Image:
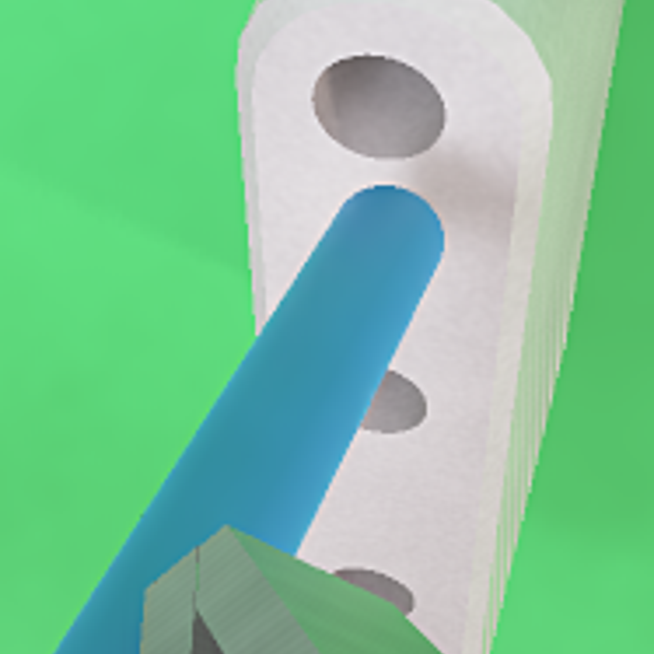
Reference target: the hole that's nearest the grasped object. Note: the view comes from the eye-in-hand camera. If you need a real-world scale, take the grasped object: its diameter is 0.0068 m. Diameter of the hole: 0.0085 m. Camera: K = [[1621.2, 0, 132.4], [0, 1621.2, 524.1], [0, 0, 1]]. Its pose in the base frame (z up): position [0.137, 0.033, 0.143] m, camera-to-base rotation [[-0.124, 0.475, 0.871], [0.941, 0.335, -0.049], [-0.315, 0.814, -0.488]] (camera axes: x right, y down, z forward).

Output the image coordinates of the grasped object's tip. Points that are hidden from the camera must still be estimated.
(391, 232)
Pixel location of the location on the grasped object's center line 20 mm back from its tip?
(302, 389)
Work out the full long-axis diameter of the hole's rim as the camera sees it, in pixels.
136
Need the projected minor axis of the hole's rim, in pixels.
101
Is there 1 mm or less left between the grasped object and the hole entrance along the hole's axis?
no
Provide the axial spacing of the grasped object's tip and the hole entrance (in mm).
7.9
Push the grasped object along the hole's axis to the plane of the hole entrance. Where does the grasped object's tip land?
(421, 141)
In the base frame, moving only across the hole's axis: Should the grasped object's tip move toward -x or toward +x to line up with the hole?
-x
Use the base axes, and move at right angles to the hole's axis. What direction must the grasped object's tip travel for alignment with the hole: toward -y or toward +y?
-y
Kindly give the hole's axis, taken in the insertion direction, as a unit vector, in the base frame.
[0.00, 0.00, -1.00]
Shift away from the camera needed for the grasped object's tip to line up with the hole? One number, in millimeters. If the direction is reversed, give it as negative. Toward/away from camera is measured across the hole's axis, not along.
-1.5
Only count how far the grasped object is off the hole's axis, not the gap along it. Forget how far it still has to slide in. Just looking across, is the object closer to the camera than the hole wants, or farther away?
farther away
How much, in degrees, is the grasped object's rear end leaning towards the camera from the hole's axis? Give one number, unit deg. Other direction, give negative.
+22
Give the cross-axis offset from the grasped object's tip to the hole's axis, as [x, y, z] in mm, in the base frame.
[-1.4, -3.2, 0.0]
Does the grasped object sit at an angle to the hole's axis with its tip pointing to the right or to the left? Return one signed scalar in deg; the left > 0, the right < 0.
-6
